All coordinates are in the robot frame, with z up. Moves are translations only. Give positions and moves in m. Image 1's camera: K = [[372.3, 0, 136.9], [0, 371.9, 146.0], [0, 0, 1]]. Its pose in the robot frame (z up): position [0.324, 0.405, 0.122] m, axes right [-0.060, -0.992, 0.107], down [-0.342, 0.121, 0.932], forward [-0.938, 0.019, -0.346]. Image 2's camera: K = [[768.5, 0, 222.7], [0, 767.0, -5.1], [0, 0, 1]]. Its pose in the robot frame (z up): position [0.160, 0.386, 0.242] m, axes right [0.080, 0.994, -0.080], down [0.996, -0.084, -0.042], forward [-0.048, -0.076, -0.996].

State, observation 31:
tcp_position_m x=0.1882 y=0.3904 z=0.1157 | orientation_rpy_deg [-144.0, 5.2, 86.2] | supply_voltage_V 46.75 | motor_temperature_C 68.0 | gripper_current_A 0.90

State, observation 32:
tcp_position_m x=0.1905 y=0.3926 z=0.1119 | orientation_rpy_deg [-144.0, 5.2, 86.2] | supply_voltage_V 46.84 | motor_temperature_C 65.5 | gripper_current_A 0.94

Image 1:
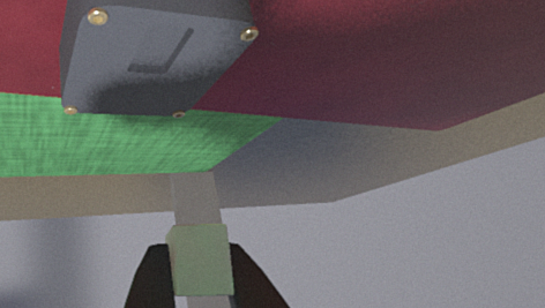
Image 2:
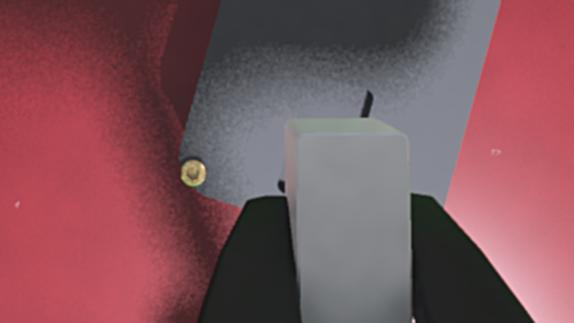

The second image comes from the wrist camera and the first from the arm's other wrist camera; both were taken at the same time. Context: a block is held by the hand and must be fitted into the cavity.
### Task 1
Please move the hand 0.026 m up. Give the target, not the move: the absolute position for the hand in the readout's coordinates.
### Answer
x=0.1905 y=0.3926 z=0.1379
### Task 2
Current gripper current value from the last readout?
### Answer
0.94 A
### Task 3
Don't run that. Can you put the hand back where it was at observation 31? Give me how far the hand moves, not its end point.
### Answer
x=-0.0023 y=-0.0022 z=0.0038
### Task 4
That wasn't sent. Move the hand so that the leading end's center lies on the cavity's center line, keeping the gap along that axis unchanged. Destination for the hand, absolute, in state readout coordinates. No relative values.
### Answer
x=0.1900 y=0.3950 z=0.1119
